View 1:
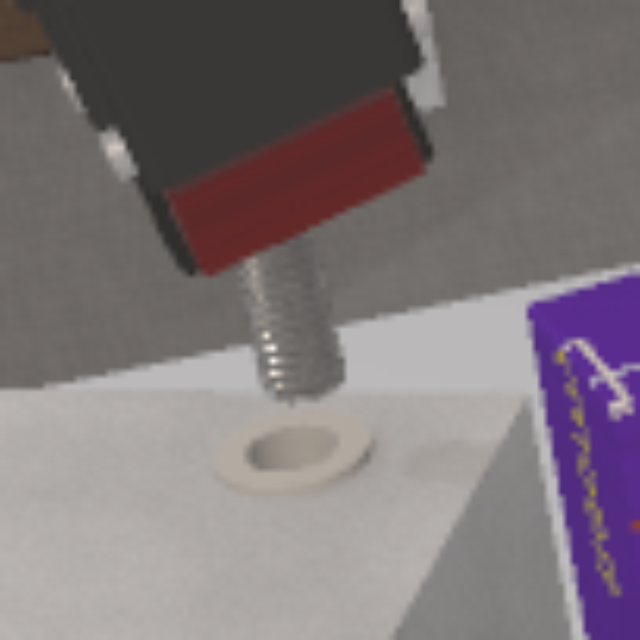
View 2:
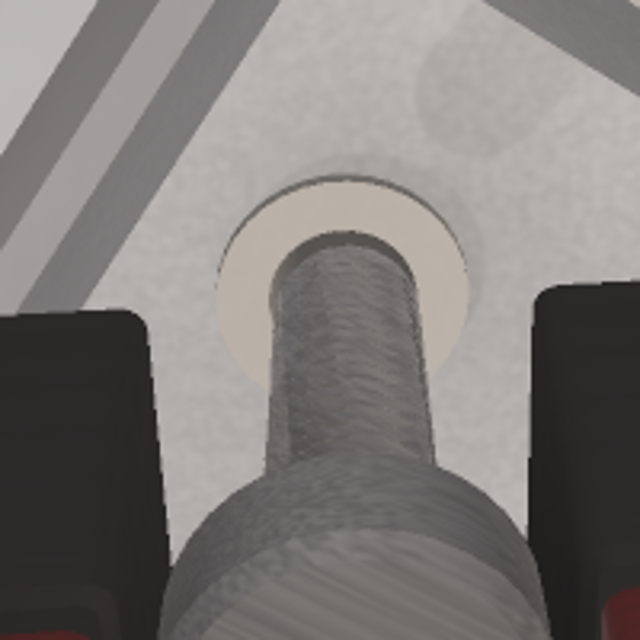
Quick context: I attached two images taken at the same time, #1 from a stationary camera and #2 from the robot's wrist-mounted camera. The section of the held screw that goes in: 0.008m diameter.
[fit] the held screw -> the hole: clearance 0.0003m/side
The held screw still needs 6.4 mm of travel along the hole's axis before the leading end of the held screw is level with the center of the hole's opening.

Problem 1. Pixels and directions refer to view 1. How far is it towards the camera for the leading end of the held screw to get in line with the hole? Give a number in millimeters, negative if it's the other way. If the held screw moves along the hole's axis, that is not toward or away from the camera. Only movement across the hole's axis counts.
0

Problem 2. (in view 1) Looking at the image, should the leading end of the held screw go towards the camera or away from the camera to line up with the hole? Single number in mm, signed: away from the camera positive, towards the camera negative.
0
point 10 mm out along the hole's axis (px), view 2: (346, 378)
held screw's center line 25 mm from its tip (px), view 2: (353, 566)
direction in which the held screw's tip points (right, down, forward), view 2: [-0.12, -0.29, 0.95]
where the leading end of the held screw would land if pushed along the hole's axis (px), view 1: (317, 442)
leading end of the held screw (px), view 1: (305, 383)
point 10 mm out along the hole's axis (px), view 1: (273, 356)
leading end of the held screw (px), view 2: (347, 308)
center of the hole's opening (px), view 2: (343, 298)
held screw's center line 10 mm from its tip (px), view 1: (285, 290)
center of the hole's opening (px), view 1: (292, 448)
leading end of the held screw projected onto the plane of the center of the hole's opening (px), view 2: (345, 261)
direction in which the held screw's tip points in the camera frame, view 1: [0.07, 0.86, 0.51]

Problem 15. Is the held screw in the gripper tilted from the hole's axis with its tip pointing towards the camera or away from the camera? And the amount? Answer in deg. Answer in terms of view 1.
0 degrees
